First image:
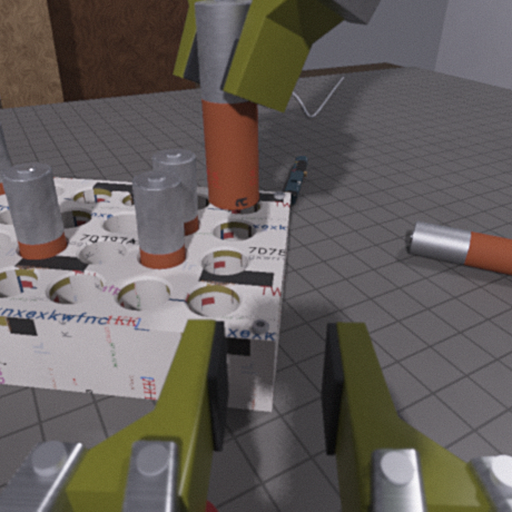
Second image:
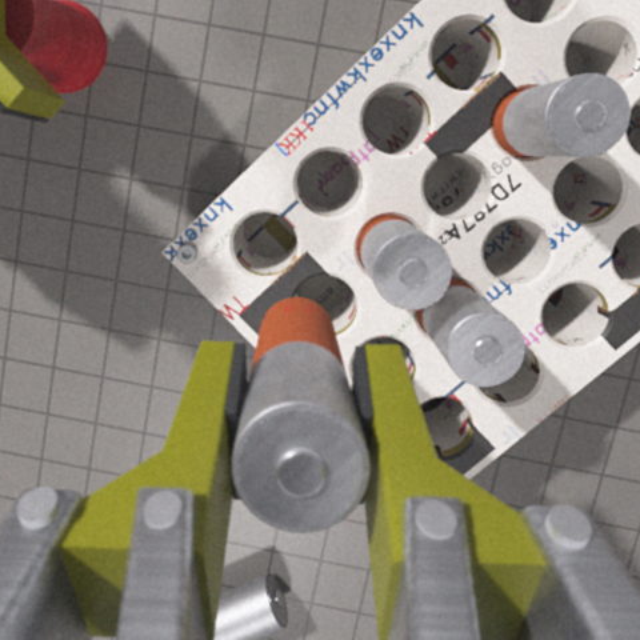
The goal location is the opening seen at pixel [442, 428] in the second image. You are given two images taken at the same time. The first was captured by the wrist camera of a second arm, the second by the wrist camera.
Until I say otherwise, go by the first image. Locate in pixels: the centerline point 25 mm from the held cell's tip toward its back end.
x=231, y=132
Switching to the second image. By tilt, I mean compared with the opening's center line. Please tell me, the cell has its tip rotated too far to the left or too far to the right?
Too far to the left.
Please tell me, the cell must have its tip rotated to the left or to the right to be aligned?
To the right.
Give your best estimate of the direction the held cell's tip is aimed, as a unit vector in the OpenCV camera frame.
[0.03, -0.11, 0.99]
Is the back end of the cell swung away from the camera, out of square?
No
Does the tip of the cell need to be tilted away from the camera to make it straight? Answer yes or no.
no
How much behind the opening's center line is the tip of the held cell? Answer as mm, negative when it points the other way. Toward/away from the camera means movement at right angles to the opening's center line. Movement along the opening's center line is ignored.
-51
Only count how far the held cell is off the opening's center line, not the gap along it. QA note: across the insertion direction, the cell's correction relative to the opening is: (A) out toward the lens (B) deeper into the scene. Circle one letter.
B
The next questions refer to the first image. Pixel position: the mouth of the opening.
x=241, y=204
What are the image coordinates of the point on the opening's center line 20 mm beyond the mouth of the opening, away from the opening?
x=241, y=167
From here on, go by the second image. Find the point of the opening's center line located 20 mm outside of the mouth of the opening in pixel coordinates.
x=459, y=463
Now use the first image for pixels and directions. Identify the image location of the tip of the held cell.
x=233, y=199
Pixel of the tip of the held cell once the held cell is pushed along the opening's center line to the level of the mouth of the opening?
x=233, y=270
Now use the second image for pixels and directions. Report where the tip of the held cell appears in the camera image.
x=296, y=333
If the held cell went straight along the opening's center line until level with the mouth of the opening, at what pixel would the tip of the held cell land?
x=297, y=301
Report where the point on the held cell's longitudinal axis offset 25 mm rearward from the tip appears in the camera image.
x=297, y=368
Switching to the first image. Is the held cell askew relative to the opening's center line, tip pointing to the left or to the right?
right
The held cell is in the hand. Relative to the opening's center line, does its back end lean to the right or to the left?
left
